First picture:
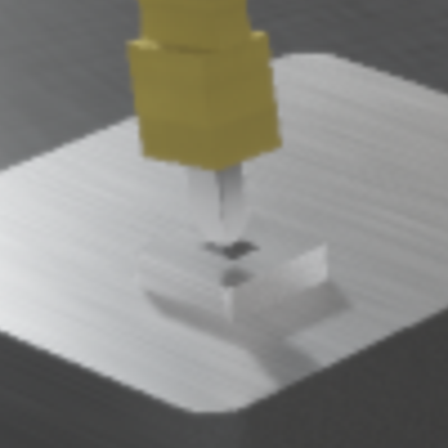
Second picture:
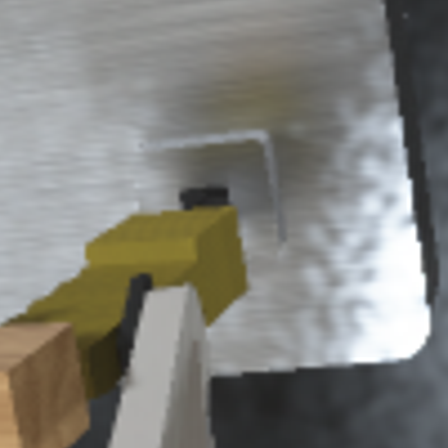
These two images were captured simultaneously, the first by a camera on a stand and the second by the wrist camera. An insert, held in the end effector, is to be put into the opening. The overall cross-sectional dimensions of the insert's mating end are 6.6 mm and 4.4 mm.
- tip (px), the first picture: (224, 241)
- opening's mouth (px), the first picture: (229, 247)
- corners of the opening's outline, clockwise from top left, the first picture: (197, 246), (226, 233), (261, 247), (232, 260)
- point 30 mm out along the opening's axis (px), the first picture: (209, 41)
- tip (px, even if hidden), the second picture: (221, 227)
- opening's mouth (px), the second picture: (205, 204)
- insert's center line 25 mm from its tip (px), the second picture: (155, 278)
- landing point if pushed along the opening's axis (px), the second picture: (225, 221)
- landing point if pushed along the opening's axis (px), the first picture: (225, 259)
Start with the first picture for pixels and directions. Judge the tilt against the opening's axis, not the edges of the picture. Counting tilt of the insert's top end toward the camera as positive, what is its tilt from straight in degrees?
-8°
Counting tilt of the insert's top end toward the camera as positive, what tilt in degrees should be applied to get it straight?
8°
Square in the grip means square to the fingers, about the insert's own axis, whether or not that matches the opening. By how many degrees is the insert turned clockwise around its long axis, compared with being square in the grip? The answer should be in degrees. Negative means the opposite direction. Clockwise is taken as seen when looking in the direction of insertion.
1
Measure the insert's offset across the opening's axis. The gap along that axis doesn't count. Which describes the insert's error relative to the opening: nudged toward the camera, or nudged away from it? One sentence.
It's nudged toward the camera.
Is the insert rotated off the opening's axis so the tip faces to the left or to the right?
right
